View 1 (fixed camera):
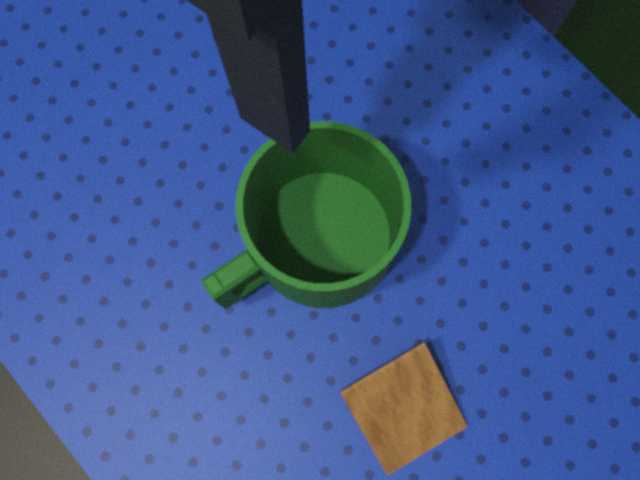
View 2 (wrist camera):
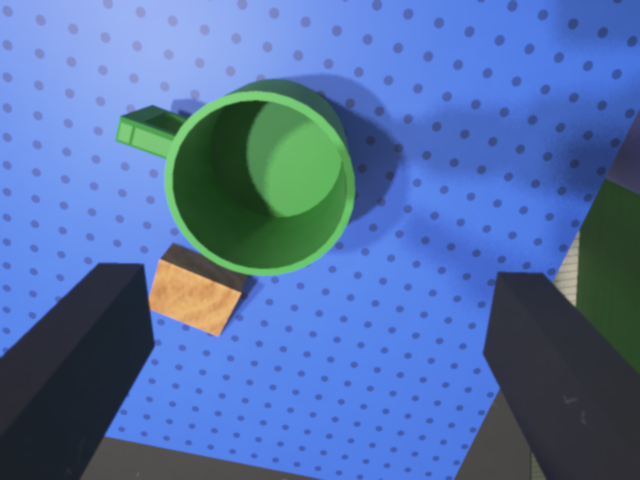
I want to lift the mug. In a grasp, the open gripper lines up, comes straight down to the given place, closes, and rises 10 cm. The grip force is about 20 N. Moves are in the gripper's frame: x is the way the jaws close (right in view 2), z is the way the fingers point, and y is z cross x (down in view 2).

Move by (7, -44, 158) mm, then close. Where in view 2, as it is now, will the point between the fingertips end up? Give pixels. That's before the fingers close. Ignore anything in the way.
(338, 61)

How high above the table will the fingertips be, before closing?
34 mm

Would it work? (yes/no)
no
